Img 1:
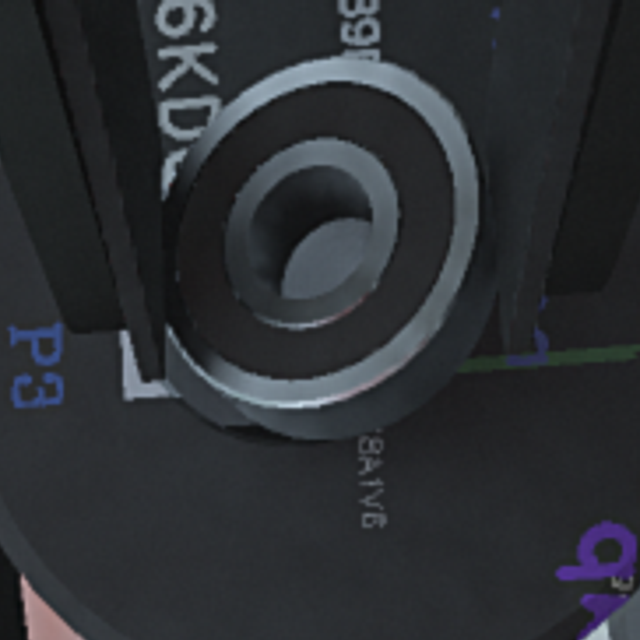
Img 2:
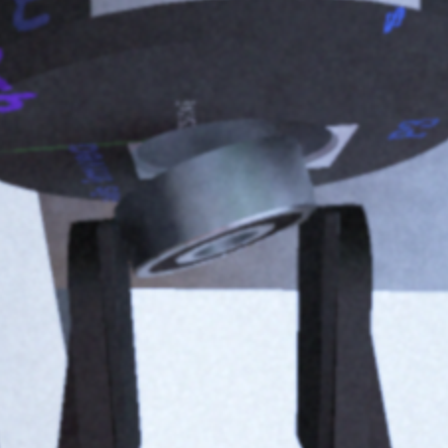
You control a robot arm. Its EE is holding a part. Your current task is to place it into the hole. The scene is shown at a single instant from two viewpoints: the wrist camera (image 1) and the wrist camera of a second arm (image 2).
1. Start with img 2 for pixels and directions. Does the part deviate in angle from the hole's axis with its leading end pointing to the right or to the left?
Left
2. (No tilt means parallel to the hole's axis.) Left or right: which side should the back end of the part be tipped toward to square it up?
Left
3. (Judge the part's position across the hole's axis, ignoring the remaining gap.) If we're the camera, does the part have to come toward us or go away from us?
away from us
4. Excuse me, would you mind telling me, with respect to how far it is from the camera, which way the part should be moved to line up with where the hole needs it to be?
Farther from the camera
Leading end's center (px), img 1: (340, 280)
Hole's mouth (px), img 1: (291, 283)
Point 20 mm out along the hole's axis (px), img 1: (282, 145)
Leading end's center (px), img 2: (204, 180)
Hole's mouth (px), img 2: (232, 153)
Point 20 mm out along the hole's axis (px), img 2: (237, 309)
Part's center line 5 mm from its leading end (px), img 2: (216, 218)
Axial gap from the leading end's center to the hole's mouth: 3.6 mm
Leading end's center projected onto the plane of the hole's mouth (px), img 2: (203, 151)
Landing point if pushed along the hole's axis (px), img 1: (339, 300)
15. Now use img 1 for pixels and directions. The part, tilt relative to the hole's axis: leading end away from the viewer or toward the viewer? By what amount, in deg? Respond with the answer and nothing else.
1 deg away
